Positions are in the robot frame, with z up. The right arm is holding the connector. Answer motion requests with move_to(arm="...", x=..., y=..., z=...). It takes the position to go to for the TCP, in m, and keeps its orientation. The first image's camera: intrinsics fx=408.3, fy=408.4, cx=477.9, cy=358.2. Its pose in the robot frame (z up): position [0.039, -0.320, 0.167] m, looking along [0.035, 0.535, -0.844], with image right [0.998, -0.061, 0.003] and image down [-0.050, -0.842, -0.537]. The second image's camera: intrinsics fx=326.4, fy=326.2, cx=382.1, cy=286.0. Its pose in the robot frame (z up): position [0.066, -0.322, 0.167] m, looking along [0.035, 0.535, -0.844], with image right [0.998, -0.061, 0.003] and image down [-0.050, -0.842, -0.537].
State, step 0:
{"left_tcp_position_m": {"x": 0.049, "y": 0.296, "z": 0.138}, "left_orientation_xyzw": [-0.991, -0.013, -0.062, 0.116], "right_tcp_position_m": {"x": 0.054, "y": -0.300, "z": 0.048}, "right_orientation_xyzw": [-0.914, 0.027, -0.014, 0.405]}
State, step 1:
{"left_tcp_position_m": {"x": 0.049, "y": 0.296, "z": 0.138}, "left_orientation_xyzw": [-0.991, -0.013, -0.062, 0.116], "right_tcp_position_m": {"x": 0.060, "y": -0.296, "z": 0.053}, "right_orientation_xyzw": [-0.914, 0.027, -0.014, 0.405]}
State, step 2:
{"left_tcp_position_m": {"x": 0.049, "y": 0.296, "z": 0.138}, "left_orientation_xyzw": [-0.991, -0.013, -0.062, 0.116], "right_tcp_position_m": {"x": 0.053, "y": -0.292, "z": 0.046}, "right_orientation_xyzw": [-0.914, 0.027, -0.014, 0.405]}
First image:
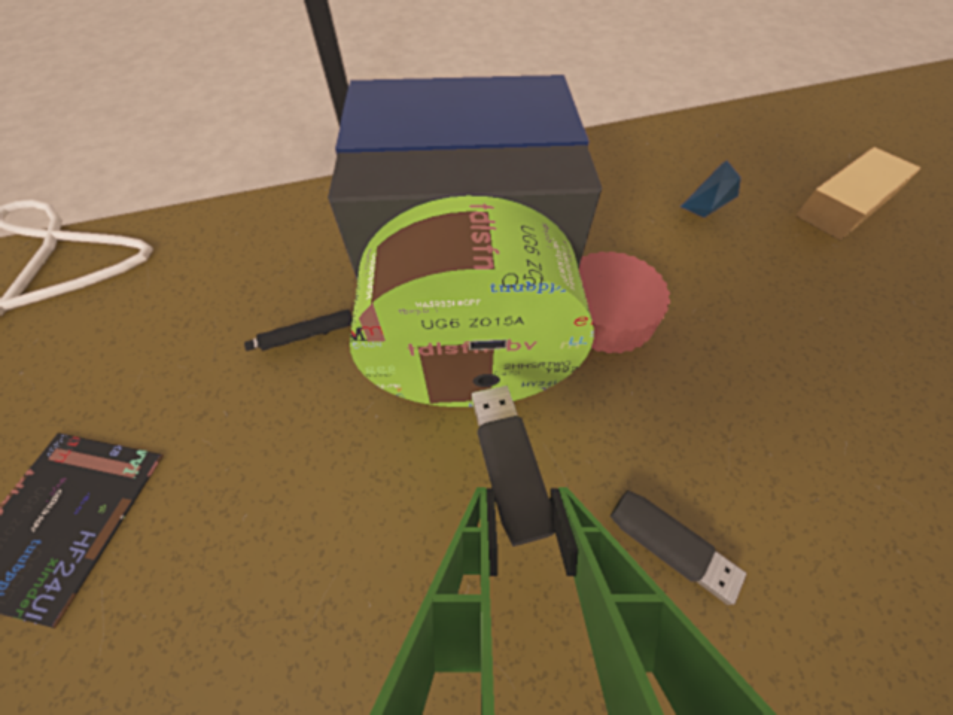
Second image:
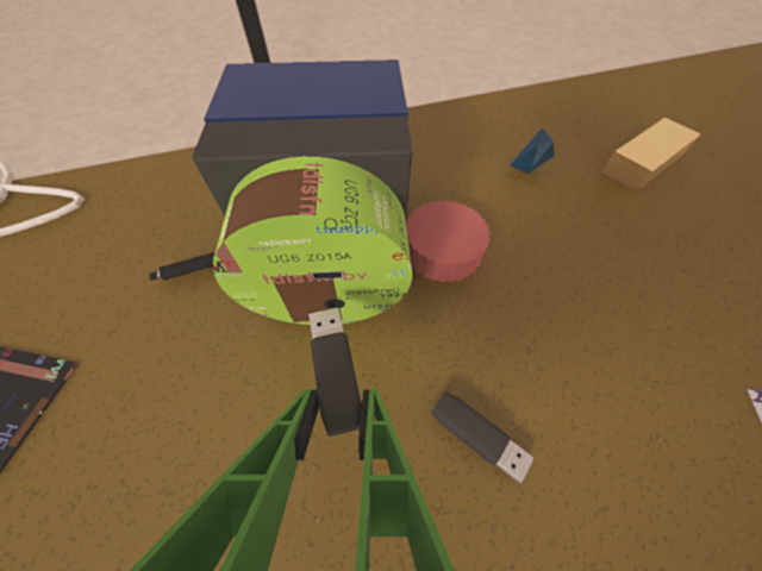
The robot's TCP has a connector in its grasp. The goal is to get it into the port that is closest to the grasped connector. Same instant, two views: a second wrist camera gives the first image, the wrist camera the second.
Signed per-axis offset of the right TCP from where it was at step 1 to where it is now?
{"x": -0.007, "y": 0.004, "z": -0.007}
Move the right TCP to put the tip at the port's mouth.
move_to(arm="right", x=0.054, y=-0.274, z=0.047)
